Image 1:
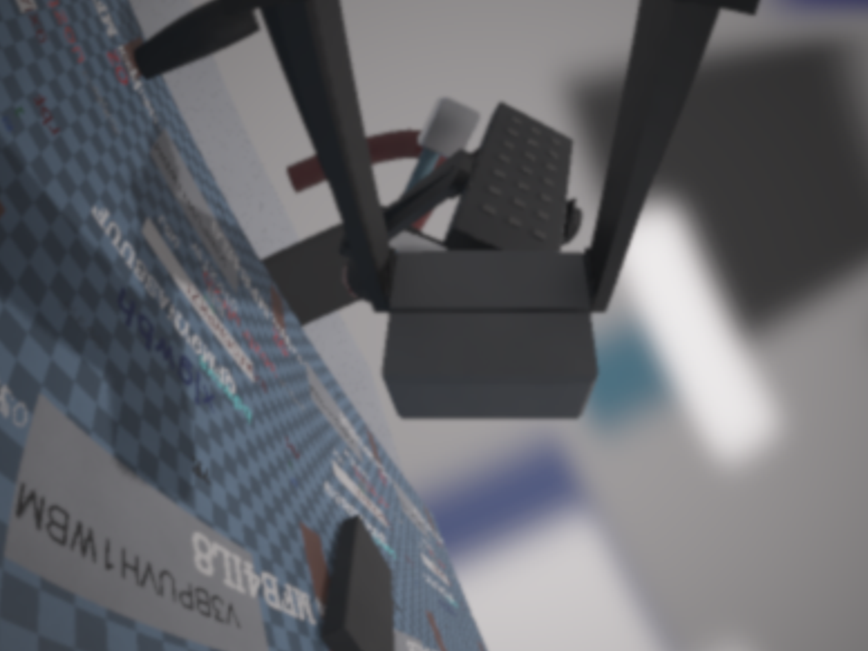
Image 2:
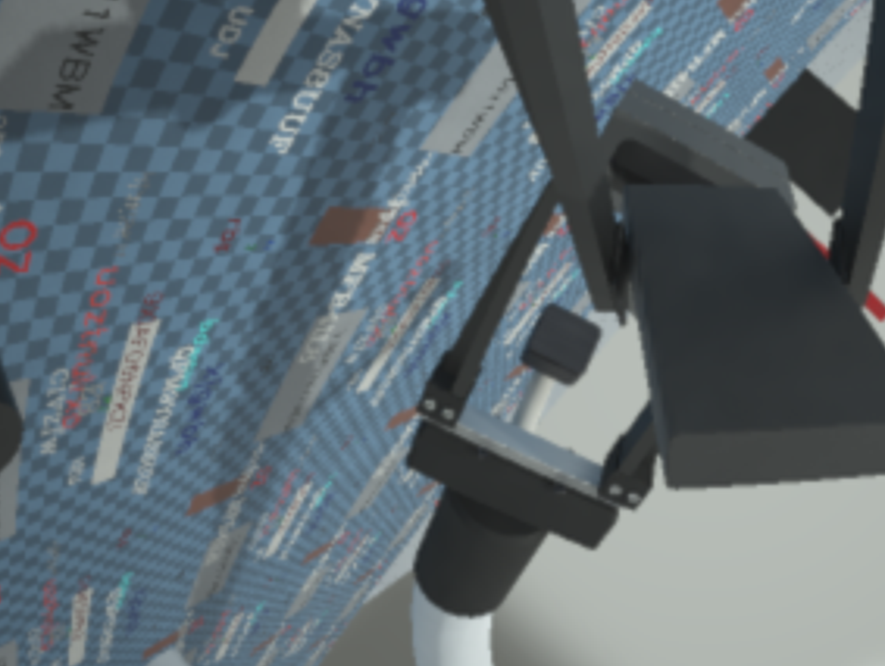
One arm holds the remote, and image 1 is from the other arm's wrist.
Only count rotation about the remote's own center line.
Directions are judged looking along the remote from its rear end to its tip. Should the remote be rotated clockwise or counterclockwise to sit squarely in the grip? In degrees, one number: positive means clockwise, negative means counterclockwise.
-7.0
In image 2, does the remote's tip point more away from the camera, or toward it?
away
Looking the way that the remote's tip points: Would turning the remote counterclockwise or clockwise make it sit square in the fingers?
counterclockwise
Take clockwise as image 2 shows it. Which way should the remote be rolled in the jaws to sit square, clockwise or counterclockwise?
counterclockwise
